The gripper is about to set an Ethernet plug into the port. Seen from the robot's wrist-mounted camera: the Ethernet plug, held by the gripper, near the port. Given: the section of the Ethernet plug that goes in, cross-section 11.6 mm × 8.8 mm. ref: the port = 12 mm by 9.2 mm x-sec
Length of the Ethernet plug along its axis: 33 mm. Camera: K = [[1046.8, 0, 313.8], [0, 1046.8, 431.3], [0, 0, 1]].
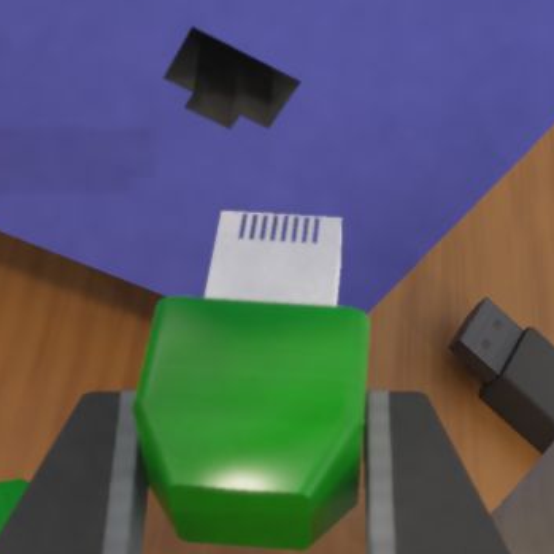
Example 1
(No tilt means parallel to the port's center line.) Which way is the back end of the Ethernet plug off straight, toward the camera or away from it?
Toward the camera, by 2°.
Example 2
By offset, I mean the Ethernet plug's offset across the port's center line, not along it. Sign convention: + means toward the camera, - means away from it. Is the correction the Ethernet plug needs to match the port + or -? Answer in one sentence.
The correction is +.
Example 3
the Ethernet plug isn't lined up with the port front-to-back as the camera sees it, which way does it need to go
forward, toward the camera
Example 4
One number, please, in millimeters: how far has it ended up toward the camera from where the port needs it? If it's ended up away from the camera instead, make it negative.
-7 mm
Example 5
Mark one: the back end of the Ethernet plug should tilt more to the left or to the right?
right
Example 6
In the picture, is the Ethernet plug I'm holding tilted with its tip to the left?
No
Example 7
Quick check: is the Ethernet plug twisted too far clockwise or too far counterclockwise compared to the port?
counterclockwise
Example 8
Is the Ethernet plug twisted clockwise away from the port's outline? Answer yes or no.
No
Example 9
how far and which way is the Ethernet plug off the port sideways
6 mm right
